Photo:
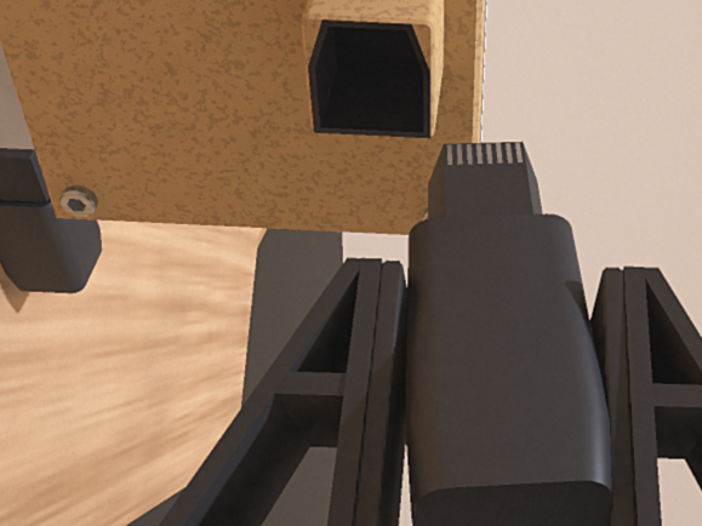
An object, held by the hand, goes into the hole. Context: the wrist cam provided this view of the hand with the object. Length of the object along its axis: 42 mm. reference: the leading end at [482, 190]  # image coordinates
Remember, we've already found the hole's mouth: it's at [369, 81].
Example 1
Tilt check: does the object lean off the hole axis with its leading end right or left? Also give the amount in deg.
left, 6°
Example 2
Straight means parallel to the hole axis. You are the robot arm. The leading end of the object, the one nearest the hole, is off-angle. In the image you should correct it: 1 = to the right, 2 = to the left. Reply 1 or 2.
1
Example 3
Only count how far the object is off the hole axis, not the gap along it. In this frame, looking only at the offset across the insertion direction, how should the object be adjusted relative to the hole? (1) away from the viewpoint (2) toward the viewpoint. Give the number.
2
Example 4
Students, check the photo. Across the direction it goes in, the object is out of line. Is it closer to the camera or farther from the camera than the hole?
Farther
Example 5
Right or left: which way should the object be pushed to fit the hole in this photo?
It should be pushed to the left.
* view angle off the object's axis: 42°
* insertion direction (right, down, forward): [0.03, -0.58, 0.82]
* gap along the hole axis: 12.7 mm
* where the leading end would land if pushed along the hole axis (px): [486, 124]
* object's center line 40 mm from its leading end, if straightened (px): [463, 515]
